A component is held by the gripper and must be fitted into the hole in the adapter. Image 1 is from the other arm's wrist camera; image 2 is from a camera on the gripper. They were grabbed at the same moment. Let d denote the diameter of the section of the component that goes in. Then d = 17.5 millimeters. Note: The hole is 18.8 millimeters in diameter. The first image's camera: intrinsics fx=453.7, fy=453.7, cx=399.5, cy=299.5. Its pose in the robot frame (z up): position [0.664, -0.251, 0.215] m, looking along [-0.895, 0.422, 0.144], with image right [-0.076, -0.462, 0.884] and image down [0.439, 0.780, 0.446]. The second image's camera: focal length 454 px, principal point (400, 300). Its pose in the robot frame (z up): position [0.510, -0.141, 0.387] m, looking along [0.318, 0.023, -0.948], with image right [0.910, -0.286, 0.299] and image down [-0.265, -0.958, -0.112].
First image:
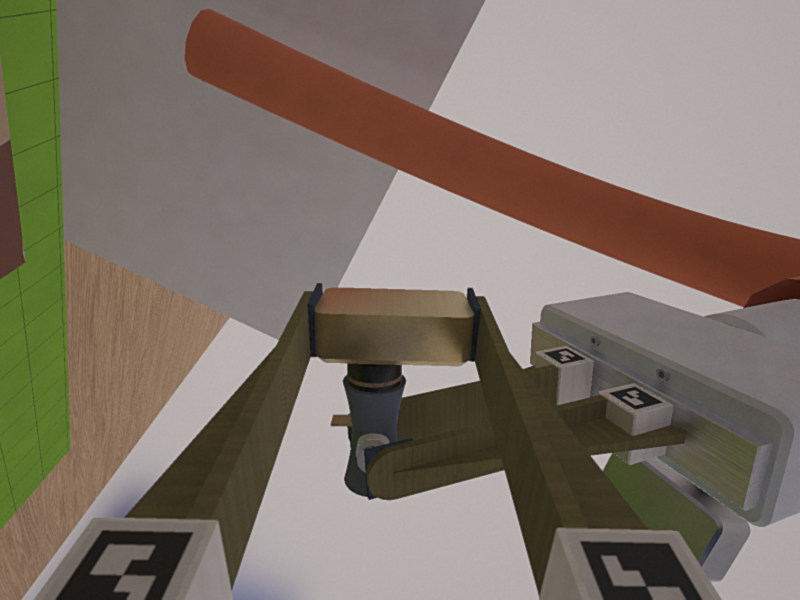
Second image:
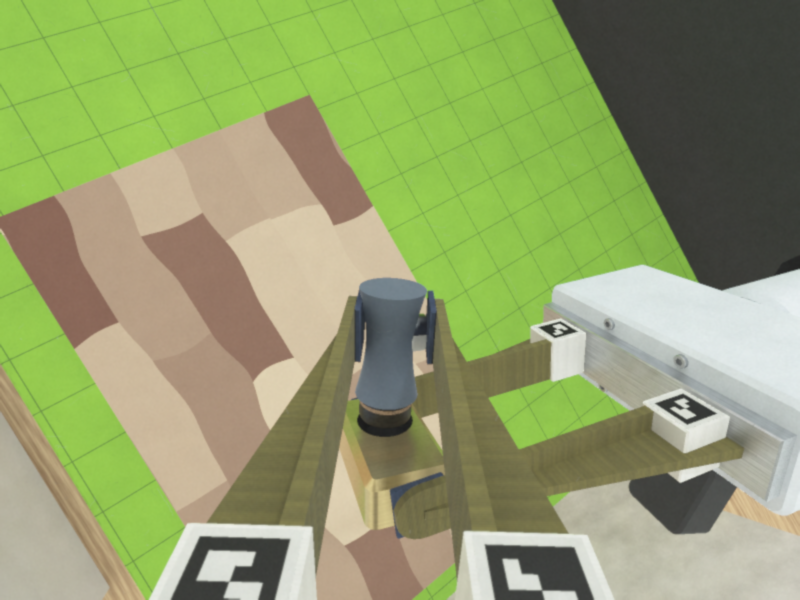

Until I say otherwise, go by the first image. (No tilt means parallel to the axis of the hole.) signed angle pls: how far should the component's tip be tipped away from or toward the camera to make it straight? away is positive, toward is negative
-2°
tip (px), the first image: (374, 356)
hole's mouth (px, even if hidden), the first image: (375, 349)
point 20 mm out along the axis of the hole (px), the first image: (374, 405)
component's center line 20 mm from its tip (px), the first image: (374, 412)
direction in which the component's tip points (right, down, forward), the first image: [0.02, -0.97, -0.25]
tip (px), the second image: (384, 413)
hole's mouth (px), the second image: (384, 419)
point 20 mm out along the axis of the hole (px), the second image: (385, 366)
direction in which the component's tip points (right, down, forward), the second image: [-0.07, 0.94, 0.35]
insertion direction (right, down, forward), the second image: [-0.02, 0.94, 0.35]
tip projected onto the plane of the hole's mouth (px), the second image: (384, 419)
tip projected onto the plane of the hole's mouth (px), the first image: (374, 349)
